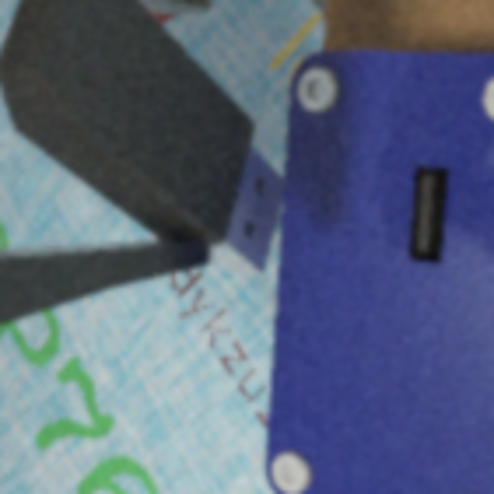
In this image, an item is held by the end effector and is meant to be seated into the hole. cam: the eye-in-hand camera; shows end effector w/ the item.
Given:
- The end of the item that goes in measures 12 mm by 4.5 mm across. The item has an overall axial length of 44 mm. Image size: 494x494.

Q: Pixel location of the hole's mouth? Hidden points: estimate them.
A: x=428, y=214
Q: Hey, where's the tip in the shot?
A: x=259, y=227
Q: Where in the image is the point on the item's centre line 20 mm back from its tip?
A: x=171, y=149
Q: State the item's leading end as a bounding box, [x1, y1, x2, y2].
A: [230, 180, 288, 276]
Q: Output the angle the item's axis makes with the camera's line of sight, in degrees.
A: 36
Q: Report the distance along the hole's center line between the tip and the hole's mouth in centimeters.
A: 2.28 cm
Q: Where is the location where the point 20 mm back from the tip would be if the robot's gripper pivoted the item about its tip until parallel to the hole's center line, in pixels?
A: x=145, y=234
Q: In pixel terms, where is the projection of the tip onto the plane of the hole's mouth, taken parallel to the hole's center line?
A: x=358, y=220
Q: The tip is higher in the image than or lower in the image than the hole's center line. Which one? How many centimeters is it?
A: 0.02 cm lower
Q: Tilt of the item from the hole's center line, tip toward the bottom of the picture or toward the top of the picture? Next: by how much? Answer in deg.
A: 25 degrees down
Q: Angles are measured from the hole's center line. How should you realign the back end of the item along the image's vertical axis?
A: Tilt it down
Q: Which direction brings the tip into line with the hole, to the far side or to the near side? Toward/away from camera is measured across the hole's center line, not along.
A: Near side
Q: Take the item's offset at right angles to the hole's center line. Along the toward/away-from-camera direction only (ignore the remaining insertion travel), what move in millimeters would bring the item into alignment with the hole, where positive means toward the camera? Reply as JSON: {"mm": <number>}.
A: {"mm": 10.5}
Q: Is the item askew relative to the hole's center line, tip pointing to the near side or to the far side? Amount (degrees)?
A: 8 degrees to the far side
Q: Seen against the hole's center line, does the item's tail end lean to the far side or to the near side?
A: Near side
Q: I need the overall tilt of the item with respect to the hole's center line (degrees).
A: 26
